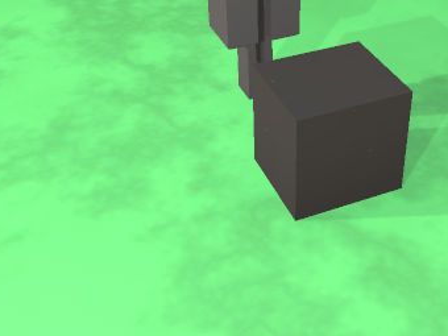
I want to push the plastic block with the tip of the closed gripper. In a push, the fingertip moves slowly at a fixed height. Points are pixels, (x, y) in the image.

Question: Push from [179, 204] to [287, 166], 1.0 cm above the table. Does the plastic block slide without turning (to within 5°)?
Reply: Yes
